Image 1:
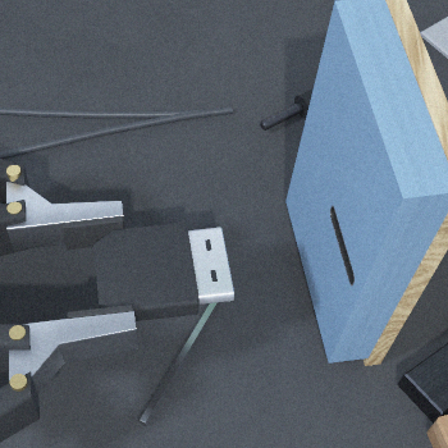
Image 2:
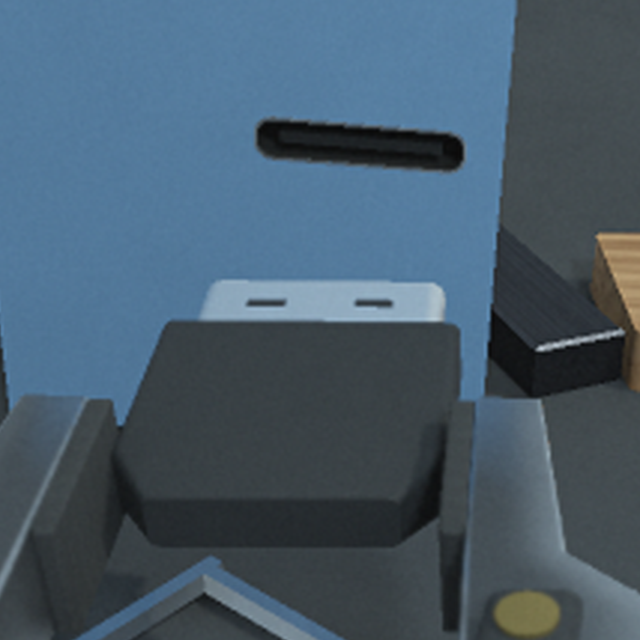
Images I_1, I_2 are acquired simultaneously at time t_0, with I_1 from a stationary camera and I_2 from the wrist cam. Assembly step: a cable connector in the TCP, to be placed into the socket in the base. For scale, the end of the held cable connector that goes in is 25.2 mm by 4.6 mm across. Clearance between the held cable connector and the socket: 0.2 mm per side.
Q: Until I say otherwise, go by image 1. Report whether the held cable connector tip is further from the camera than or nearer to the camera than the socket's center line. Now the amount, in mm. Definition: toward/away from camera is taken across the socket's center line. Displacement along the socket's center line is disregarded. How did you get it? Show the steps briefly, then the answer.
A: Image 1: tip at (227, 262), socket at (342, 245)
Image 2: tip at (327, 298), socket at (361, 145)
Let g be the gap along the axis, d the offset away from image 1's camera, and s the offset downward in image 1
s ≈ 1.1 mm
In image 1 it looks 32.6 mm out along the axis: 0.96 g + 0.29 d = 32.6
In image 2 it looks 16.8 mm out along the axis: 0.39 g + 0.86 d + 0.34 s = 16.8
Solving: g = 32.7 mm, d = 4.3 mm
Final answer: Further, 4.3 mm

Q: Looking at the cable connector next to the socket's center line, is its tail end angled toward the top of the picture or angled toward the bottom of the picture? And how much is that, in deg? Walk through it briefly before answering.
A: Tip at (227, 262)
30 mm back along its center line: (125, 274)
If it were straight, that would be at (126, 275)
The difference has a component of 1.0 px toward the top of the picture
At about 3.4 px/mm, that's 1.0 / 3.4 = 0.3 mm
Its tail end leans asin(0.3 / 30) = 1° that way, so its tip points toward the bottom of the picture
Final answer: Up, 1 degree

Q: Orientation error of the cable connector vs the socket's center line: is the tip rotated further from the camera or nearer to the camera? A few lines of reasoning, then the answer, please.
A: If it were straight, the cable connector would be seen about 81° from end-on
It's seen about 83° from end-on
Its tail end leans 83 - 81 = 2° further from the camera, so its tip points nearer to the camera
Final answer: Nearer

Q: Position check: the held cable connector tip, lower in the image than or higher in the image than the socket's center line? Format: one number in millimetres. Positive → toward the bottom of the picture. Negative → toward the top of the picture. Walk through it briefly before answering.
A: Tip at (227, 262), socket at (342, 245)
Gap along the axis ≈ 32.7 mm
Pushed straight in, it lands at (338, 249)
Its miss has a component of 3.8 px toward the bottom of the picture
Scale that way ≈ 3.44 px/mm
Offset = 3.8 / 3.44 = 1.1 mm
Final answer: 1.1

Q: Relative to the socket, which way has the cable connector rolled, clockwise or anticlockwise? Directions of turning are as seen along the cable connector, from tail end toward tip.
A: Anticlockwise

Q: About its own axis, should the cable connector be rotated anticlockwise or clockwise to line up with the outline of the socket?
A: Clockwise
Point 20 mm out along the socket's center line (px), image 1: (273, 253)
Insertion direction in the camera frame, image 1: [0.99, -0.12, 0.00]
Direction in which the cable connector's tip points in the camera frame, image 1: [0.99, -0.11, -0.04]
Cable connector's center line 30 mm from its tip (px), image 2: (287, 463)
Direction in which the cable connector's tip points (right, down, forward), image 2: [-0.04, -0.57, 0.82]
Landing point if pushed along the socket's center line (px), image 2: (350, 176)

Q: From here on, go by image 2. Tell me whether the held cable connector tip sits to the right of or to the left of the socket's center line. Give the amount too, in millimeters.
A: Left, 0.6 mm

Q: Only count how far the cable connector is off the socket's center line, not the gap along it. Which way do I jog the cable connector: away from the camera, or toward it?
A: toward

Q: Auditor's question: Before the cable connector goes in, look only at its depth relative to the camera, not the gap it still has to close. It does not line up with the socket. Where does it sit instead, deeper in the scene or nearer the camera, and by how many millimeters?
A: Deeper in the scene, 4.4 mm
